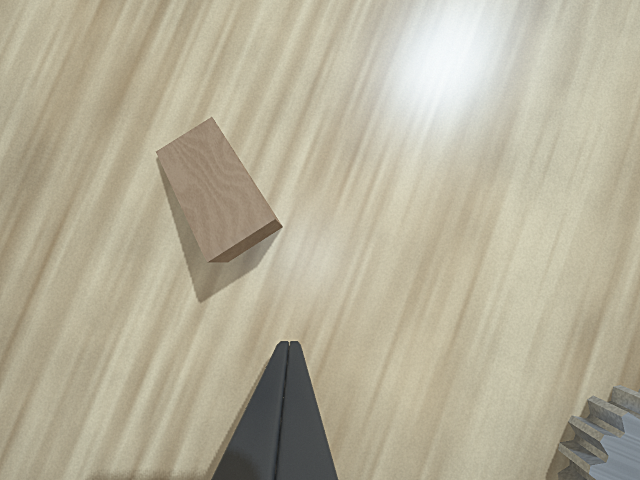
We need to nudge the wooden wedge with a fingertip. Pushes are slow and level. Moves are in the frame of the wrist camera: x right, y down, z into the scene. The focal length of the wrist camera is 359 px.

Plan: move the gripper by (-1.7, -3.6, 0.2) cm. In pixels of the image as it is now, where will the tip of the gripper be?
(236, 230)

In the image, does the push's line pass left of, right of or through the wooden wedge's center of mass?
Through it

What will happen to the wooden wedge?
It slides along with almost no turn.

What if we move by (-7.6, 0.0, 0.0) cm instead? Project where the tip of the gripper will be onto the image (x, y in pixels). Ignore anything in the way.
(46, 345)
